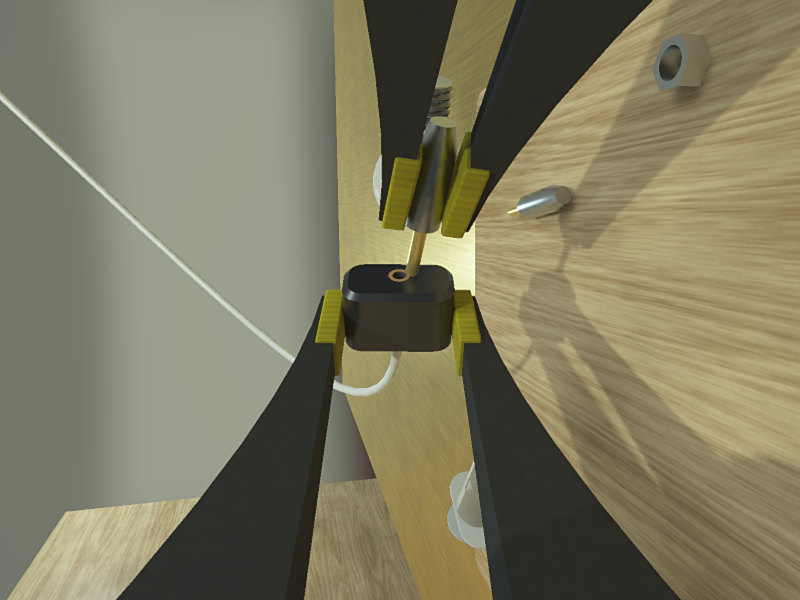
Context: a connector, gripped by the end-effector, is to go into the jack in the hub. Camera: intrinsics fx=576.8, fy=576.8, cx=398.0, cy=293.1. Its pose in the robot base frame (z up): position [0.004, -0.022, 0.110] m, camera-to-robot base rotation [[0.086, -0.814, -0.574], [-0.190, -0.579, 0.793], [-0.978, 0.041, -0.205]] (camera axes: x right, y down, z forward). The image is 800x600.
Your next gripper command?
Tilt the connector's back end 8.9° left and 2.7° away from the camera, pivoting on its tip. Move the connector 3.6 mm left. Then push it straight in.
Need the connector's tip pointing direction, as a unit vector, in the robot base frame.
[-1.00, 0.08, 0.05]
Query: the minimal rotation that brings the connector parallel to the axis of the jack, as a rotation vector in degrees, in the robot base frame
[0, -8, 4]
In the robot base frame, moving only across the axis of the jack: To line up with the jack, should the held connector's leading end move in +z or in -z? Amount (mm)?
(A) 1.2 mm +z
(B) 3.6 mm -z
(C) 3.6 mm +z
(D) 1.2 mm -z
C
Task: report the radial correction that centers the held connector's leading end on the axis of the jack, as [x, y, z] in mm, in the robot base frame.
[-0.3, 0.4, 3.6]
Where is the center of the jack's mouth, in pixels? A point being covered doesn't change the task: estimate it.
[399, 275]
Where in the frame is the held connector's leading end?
[411, 273]
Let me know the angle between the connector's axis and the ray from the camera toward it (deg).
53.7°
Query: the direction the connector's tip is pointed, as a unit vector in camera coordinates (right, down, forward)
[-0.15, 0.77, 0.62]
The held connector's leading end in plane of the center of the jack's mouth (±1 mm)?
yes
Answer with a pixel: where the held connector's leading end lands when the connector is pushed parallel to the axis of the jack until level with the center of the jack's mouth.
[411, 274]
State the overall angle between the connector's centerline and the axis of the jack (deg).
9.3°
